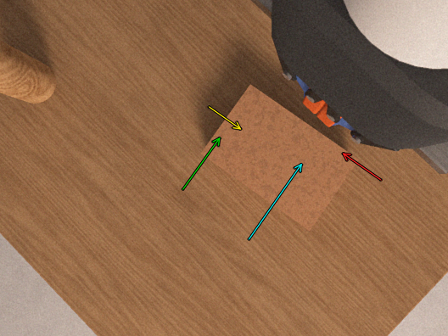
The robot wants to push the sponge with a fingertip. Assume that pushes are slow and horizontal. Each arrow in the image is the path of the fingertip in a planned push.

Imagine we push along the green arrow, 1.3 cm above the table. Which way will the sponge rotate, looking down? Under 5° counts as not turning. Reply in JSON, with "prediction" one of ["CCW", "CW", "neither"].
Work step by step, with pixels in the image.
The push goes from (182, 189) to (219, 138).
In the image, it goes mostly up.
The center of mass is at (278, 157).
The push's line passes left of the center of mass.
Pushing up, left of the center of mass, turns it clockwise.
Answer: {"prediction": "CW"}
